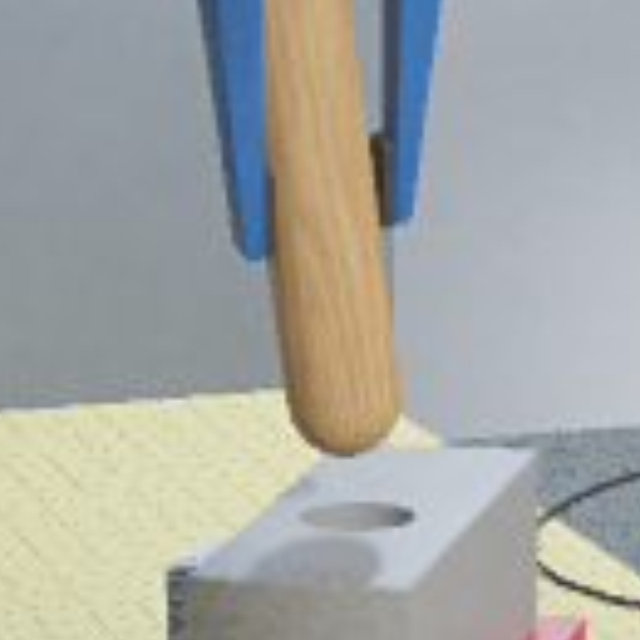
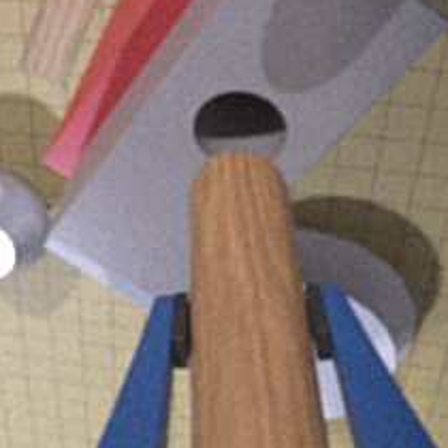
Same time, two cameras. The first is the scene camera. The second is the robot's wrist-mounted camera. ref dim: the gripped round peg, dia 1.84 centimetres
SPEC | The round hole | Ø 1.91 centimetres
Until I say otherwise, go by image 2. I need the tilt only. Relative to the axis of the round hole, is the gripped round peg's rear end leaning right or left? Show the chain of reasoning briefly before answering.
Tip at (236, 169)
50 mm back along its center line: (253, 378)
If it were straight, that would be at (206, 374)
The difference has a component of 47.7 px right
At about 6.96 px/mm, that's 47.7 / 6.96 = 6.9 mm
Its rear end leans asin(6.9 / 50) = 8° that way, so its tip points left
=> Right
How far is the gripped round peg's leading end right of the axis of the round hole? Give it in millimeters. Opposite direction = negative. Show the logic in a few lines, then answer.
Tip at (236, 169), round hole at (239, 131)
Gap along the axis ≈ 9.8 mm
Pushed straight in, it lands at (240, 140)
Its miss has a component of 2.2 px right
Scale that way ≈ 4.98 px/mm
Offset = 2.2 / 4.98 = 0.4 mm
=> 0.4
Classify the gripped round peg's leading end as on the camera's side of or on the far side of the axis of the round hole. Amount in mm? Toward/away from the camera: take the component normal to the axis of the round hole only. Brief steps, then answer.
Image 2: tip at (236, 169), round hole at (239, 131)
Image 1: tip at (351, 453), round hole at (357, 516)
Let g be the gap along the axis, d the offset away from image 2's camera, and s the offset to the right in image 2
s ≈ 0.5 mm
In image 2 it looks 7.3 mm out along the axis: 0.57 g + 0.82 d = 7.3
In image 1 it looks 10.0 mm out along the axis: 0.97 g + 0.23 d - 0.06 s = 10.0
Solving: g = 9.9 mm, d = 2.1 mm
=> Far side, 2.1 mm
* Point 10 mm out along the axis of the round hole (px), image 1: (357, 455)
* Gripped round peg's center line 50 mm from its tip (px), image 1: (308, 143)
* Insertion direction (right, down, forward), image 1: [0.03, 0.93, 0.37]
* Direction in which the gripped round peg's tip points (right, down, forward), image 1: [0.17, 0.91, 0.39]
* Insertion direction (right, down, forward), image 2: [0.17, -0.56, 0.81]
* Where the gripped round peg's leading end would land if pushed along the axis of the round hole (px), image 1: (351, 513)
